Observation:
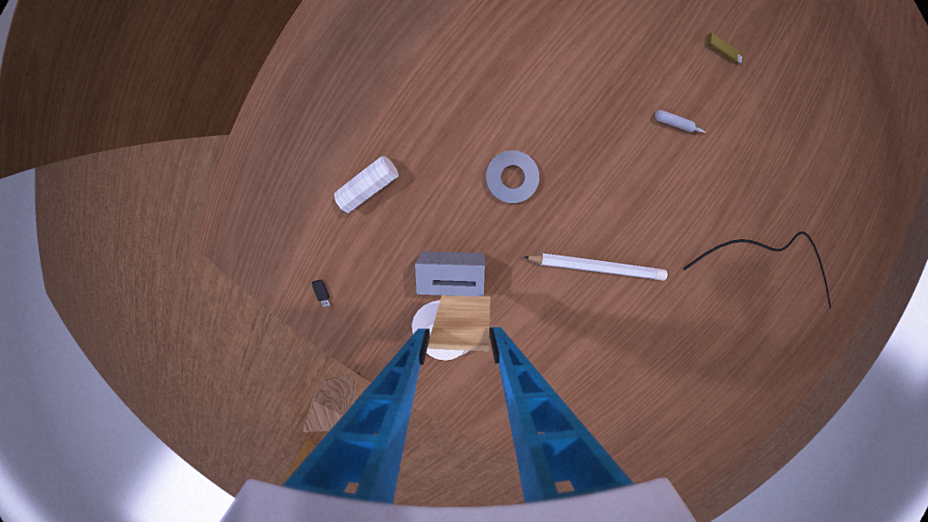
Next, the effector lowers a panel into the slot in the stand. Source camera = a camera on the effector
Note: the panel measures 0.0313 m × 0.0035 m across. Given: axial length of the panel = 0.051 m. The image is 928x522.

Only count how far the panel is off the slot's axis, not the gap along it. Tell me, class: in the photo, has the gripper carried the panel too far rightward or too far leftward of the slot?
It has carried it too far rightward.
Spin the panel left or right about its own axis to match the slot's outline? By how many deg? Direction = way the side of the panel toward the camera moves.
2° right
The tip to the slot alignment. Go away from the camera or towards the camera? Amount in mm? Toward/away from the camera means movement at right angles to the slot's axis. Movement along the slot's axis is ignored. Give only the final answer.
4.5 mm away
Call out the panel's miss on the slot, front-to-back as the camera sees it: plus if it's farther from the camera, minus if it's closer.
-4.5 mm
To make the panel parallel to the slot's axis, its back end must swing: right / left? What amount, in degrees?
0°
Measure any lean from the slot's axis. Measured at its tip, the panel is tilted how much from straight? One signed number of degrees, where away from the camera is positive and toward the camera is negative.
-3°
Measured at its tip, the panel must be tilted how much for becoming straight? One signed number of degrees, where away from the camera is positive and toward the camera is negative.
+3°
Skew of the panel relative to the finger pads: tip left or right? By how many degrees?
5° right
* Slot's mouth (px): (453, 283)
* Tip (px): (465, 298)
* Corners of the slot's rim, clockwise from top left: (432, 279), (475, 281), (475, 286), (432, 284)
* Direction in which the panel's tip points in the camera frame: [0.09, -0.42, 0.90]
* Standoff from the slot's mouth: 29.0 mm
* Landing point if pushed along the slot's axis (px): (468, 280)
